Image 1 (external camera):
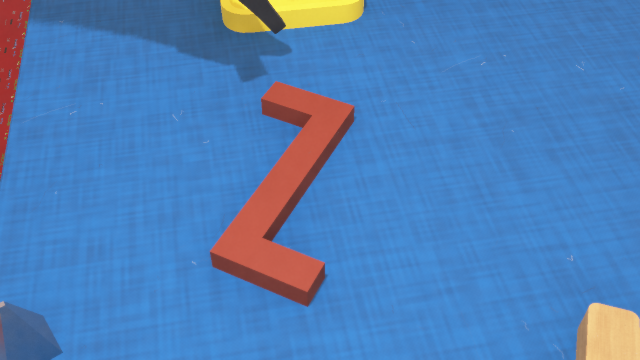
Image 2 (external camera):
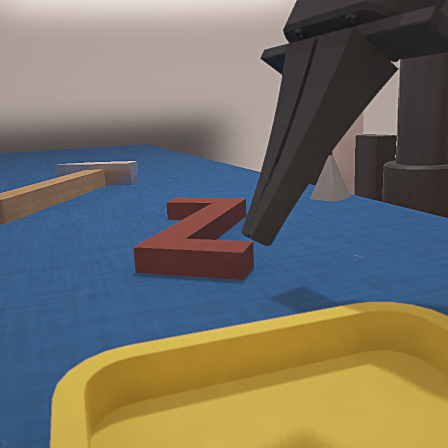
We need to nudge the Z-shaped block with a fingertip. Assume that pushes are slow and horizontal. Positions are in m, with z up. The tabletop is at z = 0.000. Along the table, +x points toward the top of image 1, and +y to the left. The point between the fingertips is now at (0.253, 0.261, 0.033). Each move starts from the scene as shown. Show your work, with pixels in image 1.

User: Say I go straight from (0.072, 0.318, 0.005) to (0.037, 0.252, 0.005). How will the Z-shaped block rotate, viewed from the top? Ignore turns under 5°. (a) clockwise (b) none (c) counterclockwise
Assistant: Center of mass: (289, 179)
Path: (177, 232) to (281, 279)
Looking along the push, its line passes 0.070 m right of the center of mass.
Pushing on the right turns it counterclockwise.
Answer: c

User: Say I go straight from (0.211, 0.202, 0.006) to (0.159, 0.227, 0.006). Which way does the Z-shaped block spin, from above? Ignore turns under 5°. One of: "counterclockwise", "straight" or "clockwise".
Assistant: Center of mass: (289, 179)
Path: (355, 89) to (322, 136)
Looking along the push, its line passes 0.001 m left of the center of mass.
That leaves almost no lever to turn it.
Answer: straight

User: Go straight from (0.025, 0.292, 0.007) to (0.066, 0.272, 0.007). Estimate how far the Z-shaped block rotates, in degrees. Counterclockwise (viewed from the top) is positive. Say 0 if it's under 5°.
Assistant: Center of mass: (289, 179)
Path: (210, 294) to (250, 238)
Looking along the push, its line passes 0.002 m right of the center of mass.
That leaves almost no lever to turn it.
Answer: 0

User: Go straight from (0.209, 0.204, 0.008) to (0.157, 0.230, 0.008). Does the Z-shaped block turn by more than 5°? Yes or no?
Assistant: Center of mass: (289, 179)
Path: (353, 88) to (319, 136)
Looking along the push, its line passes 0.001 m right of the center of mass.
That leaves almost no lever to turn it.
Answer: No

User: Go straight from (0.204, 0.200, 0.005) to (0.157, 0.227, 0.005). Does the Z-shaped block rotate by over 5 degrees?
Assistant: Center of mass: (289, 179)
Path: (358, 97) to (322, 139)
Looking along the push, its line passes 0.002 m right of the center of mass.
That leaves almost no lever to turn it.
Answer: No.
